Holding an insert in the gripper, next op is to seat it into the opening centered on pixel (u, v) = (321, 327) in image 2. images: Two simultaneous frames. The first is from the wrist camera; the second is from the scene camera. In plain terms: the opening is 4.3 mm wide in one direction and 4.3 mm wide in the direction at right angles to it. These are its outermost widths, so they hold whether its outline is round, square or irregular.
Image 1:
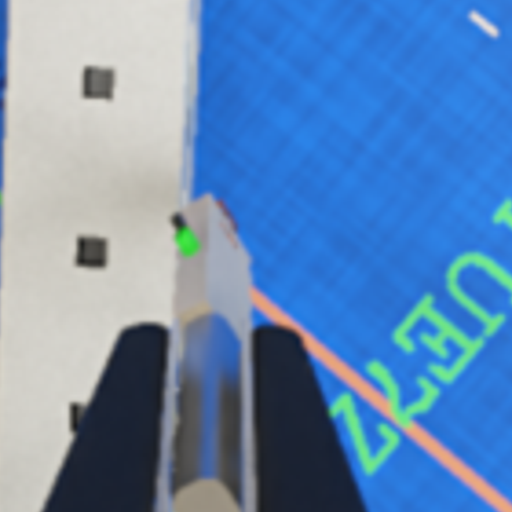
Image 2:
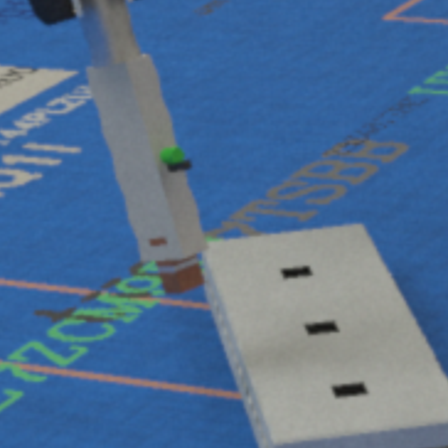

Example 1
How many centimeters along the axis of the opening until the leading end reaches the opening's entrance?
1.08 cm
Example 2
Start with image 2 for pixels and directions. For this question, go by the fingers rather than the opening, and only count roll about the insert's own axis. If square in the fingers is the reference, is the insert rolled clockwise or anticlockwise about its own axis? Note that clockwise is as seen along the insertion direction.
anticlockwise
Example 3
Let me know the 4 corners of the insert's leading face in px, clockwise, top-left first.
(165,294), (188,284), (205,283), (182,293)
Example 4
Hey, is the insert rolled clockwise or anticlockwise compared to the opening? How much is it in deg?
Can't tell exactly from this view: probably between 27.0° anticlockwise and 57.0° anticlockwise. A closer look or another angle would help.
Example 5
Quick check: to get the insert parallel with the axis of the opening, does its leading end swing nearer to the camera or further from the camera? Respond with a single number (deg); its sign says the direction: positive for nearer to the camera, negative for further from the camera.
-10.5
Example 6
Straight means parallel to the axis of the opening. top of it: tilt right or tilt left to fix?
right
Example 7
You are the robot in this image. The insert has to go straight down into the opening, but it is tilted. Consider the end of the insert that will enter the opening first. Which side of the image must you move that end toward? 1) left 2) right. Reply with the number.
1
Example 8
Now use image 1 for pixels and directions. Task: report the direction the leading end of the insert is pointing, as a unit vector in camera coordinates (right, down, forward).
[-0.05, -0.25, 0.97]
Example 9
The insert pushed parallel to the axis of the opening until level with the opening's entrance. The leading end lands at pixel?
(231,201)
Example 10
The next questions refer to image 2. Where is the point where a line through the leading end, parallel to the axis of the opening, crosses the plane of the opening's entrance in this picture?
(192,366)
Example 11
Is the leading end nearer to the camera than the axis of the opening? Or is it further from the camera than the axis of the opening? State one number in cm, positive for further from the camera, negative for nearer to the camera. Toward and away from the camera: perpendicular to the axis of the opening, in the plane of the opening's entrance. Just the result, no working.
-1.01
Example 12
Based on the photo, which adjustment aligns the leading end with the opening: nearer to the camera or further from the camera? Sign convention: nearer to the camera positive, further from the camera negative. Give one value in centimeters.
-1.01
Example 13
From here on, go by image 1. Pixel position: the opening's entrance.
(91,252)
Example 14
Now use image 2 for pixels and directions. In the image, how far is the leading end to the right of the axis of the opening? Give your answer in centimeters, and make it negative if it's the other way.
-1.75
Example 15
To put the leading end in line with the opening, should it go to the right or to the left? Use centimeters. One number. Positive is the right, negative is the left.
1.75
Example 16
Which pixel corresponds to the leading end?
(185,289)
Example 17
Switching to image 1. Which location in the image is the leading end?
(215,218)
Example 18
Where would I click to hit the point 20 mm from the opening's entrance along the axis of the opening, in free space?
(45,291)
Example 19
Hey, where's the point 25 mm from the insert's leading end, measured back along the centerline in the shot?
(213,315)
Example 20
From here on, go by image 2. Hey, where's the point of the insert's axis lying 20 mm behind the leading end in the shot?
(141,142)
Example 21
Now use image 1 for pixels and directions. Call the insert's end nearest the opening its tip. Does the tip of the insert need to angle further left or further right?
Further right
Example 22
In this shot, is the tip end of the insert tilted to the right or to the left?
It's tilted to the left.
